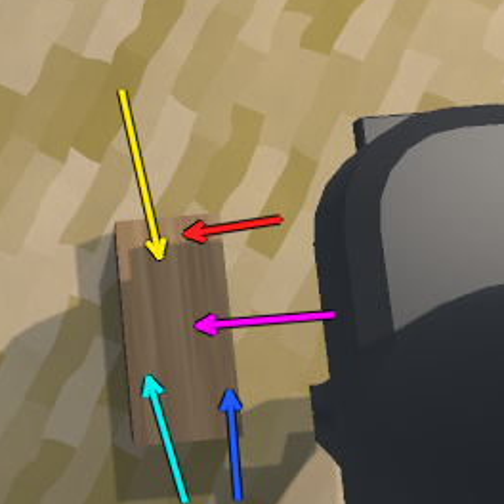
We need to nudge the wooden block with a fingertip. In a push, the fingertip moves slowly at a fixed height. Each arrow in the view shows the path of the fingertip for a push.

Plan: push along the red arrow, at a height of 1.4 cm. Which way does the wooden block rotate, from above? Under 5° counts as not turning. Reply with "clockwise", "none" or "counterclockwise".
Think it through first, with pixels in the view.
The push goes from [278, 219] to [187, 234].
In the view, it goes mostly left.
The center of mass is at [174, 327].
The push's line passes above the center of mass.
Pushing left, above the center of mass, turns it counterclockwise.
Answer: counterclockwise
